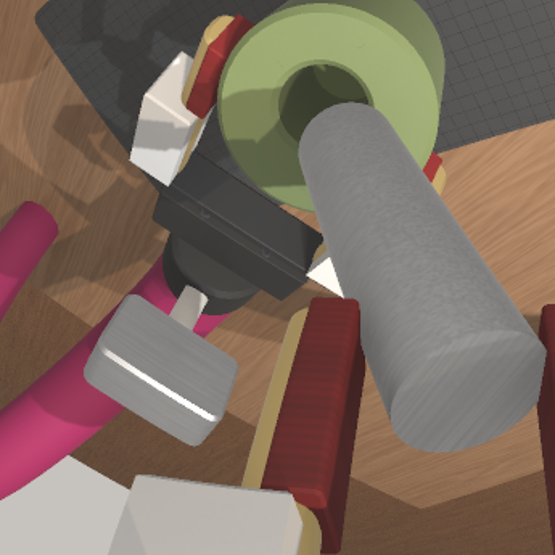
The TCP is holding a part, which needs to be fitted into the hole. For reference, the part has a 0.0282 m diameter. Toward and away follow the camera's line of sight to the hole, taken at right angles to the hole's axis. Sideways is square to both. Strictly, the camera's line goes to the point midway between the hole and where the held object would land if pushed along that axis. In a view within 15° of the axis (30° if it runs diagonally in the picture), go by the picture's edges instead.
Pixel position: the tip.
x=347, y=149
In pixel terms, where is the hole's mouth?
x=321, y=111
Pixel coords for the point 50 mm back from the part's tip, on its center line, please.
x=394, y=244
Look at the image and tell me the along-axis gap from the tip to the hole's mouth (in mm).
12.7 mm
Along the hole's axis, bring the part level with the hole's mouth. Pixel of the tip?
x=354, y=131
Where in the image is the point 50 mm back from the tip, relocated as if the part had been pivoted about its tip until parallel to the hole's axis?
x=308, y=249
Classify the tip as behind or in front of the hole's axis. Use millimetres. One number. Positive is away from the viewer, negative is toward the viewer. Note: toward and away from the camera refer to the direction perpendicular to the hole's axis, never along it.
+1.1
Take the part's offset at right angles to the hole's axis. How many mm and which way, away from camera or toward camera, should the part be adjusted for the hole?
1.1 mm toward the camera.
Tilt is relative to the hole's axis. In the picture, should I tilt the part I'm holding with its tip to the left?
No
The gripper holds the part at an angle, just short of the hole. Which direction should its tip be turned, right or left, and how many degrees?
Right, 19 degrees
